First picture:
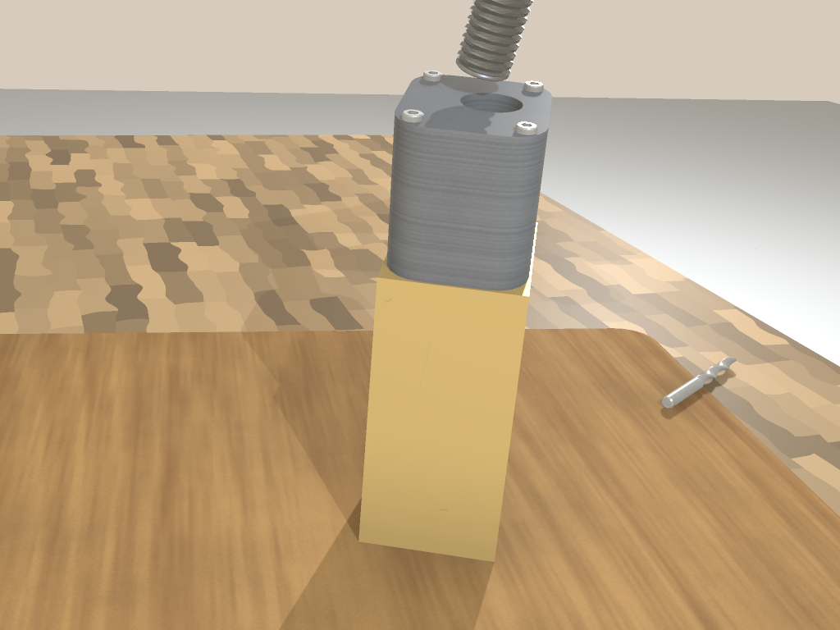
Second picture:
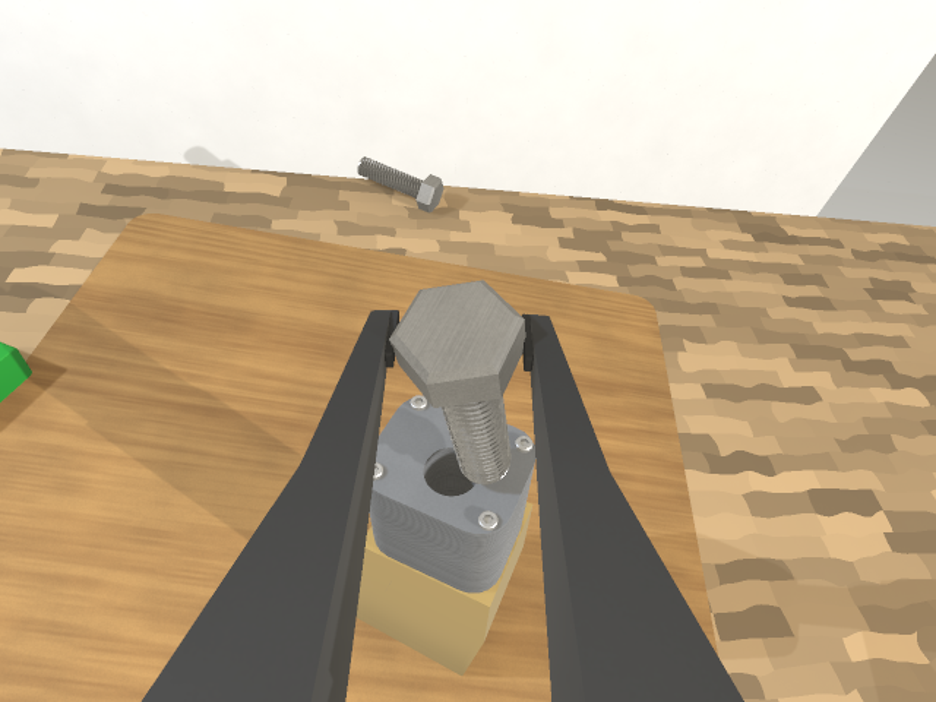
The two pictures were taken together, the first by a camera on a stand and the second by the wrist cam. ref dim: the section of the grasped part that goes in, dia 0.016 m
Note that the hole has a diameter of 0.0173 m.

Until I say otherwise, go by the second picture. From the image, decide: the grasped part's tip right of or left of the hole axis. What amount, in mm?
Right, 10 mm
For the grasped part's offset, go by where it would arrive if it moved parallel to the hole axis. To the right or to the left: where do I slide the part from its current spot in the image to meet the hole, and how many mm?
To the left, 10 mm
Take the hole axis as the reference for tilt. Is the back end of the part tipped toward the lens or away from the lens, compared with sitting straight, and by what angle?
Toward the lens, 9°
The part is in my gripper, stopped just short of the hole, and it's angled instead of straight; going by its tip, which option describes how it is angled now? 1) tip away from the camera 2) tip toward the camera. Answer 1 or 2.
1
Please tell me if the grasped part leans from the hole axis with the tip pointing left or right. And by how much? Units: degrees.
Right, 8°
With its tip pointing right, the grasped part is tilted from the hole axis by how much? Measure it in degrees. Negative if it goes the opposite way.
8
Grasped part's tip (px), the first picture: [481, 69]
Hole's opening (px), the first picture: [491, 102]
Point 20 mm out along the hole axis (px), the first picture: [499, 28]
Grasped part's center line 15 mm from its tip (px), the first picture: [497, 18]
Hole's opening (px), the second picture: [451, 471]
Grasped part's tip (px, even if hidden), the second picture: [485, 460]
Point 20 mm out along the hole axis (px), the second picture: [452, 433]
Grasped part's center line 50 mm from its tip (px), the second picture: [465, 372]
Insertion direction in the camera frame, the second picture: [-0.04, 0.69, 0.72]
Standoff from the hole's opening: 6 mm
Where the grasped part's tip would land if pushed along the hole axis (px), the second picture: [484, 471]
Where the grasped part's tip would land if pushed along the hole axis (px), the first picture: [479, 91]
